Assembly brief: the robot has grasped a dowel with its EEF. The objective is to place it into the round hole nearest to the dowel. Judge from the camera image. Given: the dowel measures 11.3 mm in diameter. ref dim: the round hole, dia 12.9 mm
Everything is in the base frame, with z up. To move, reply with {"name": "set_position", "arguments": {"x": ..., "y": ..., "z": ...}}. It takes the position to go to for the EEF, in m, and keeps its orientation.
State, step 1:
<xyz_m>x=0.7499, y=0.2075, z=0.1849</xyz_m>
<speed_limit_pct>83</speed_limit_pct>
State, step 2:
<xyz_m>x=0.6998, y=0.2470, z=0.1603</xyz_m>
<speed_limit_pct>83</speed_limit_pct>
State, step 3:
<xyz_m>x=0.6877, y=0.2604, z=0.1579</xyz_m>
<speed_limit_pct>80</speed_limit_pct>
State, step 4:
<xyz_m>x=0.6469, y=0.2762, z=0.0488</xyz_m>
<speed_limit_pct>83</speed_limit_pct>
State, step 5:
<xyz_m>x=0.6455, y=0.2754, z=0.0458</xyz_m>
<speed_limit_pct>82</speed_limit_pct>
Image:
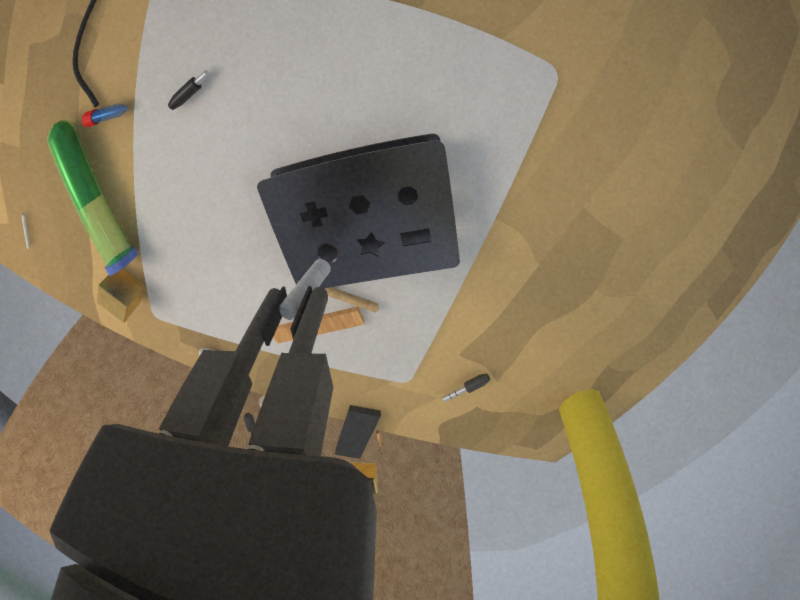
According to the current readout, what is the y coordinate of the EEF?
0.2754
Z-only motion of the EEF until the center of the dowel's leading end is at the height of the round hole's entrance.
{"name": "set_position", "arguments": {"x": 0.6455, "y": 0.2754, "z": 0.0361}}
